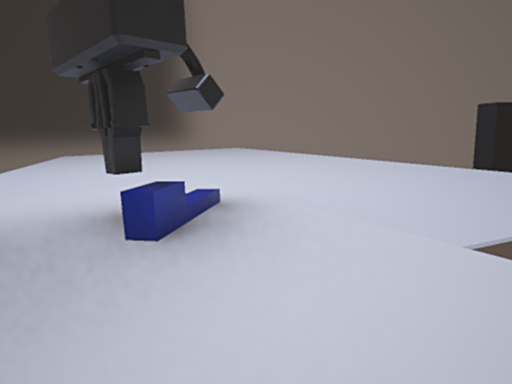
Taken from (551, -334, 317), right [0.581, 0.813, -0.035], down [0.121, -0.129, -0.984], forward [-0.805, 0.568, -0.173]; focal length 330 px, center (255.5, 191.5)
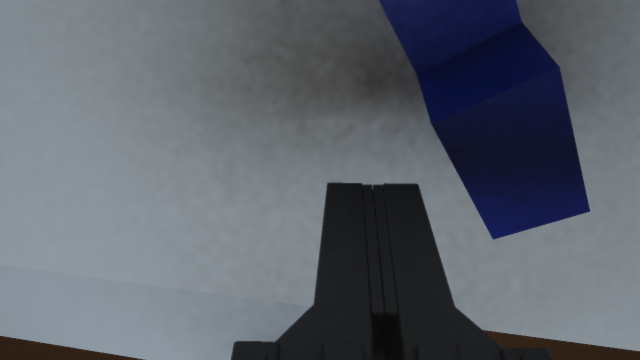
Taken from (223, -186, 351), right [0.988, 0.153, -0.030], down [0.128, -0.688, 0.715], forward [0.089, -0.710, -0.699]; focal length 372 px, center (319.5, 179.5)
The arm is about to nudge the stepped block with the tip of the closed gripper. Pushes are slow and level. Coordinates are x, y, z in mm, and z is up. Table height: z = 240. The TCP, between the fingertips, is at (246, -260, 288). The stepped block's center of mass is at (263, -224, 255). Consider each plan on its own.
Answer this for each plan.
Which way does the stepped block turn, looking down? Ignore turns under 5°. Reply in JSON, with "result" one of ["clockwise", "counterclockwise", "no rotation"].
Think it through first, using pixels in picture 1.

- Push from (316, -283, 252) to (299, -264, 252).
Center of mass: (174, 205)
Path: (122, 234) to (142, 224)
The line of the push goes through the center of mass.
That leaves almost no lever to turn it.
Answer: {"result": "no rotation"}

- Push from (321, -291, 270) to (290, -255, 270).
Center of mass: (174, 205)
Path: (108, 212) to (148, 198)
Looking along the push, its line passes 1 mm left of the center of mass.
That leaves almost no lever to turn it.
Answer: {"result": "no rotation"}

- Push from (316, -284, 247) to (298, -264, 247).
Center of mass: (174, 205)
Path: (122, 242) to (143, 231)
The line of the push goes through the center of mass.
That leaves almost no lever to turn it.
Answer: {"result": "no rotation"}
